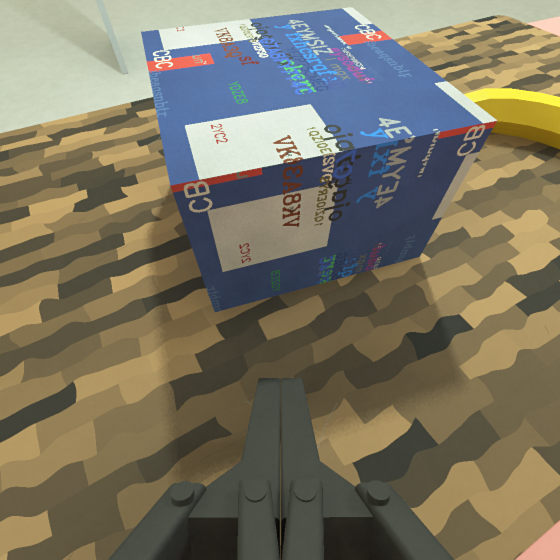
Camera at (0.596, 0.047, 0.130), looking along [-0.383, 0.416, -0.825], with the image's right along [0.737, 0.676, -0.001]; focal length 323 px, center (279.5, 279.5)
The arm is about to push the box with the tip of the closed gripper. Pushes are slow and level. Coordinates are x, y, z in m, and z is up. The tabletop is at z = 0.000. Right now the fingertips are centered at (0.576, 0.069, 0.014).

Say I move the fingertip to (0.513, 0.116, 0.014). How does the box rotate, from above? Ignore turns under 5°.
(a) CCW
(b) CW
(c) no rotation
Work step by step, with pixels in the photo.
The push goes from (280, 399) to (250, 234).
In the photo, it goes mostly up.
The center of mass is at (287, 150). Projected to the push's height, it's at (286, 187).
The push's line passes left of the center of mass.
Pushing up, left of the center of mass, turns it clockwise.
Answer: b

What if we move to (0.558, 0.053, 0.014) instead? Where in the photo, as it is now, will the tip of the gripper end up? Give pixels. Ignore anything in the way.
(212, 395)

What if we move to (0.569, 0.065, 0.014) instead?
(258, 391)
